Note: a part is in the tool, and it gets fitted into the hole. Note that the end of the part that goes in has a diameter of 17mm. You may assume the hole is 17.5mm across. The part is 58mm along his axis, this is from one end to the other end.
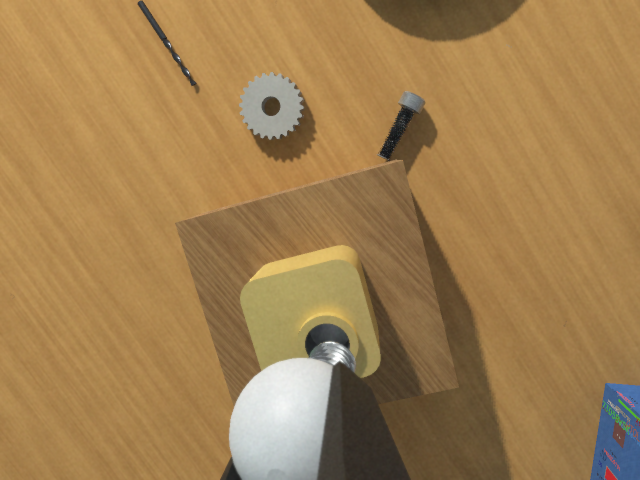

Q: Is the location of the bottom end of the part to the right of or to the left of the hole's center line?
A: right
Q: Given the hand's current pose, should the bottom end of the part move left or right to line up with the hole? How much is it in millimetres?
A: 3.1 mm left
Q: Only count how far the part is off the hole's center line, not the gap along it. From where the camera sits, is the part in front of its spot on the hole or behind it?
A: in front
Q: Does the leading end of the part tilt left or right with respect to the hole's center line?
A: right
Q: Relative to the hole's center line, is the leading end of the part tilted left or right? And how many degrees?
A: 8.6° right
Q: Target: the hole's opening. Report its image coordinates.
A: (327, 345)
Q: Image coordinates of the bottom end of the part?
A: (332, 362)
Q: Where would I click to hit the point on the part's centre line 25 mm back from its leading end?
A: (314, 402)
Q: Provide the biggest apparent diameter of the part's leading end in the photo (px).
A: 45
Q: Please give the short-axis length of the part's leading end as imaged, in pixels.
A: 39
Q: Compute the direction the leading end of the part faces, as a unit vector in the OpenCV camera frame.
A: [0.25, -0.23, 0.94]
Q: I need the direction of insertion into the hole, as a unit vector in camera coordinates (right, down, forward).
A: [0.09, -0.17, 0.98]
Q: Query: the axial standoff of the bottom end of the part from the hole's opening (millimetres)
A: 19.0
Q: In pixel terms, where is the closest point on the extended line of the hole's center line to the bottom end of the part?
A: (323, 365)
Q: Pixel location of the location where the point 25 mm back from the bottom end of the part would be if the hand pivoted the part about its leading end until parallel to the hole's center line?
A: (327, 398)
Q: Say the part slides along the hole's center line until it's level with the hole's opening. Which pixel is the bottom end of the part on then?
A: (336, 342)
